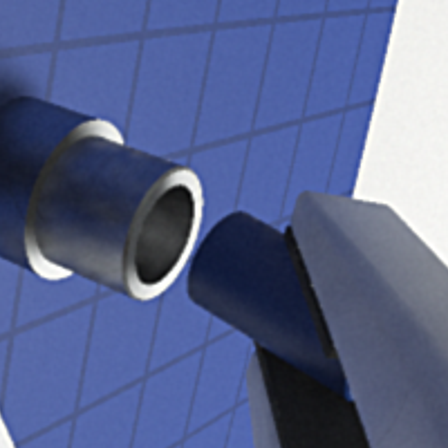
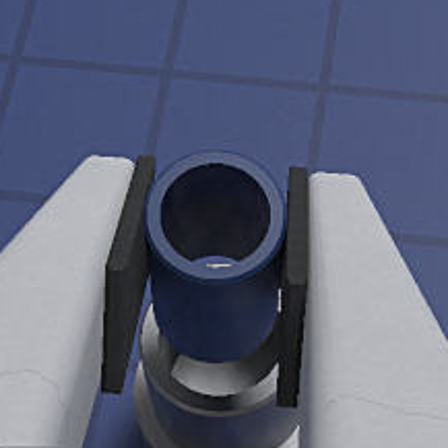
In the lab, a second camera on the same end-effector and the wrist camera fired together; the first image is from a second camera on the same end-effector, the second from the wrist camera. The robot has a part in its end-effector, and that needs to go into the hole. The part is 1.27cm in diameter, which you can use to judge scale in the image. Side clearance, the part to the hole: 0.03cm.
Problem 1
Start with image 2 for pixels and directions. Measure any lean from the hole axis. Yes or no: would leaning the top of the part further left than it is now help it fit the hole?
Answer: yes
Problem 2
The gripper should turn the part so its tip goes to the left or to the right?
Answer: So the tip goes to the right.
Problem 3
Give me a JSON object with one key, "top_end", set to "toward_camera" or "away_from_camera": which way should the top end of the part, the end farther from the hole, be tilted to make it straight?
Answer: {"top_end": "away_from_camera"}
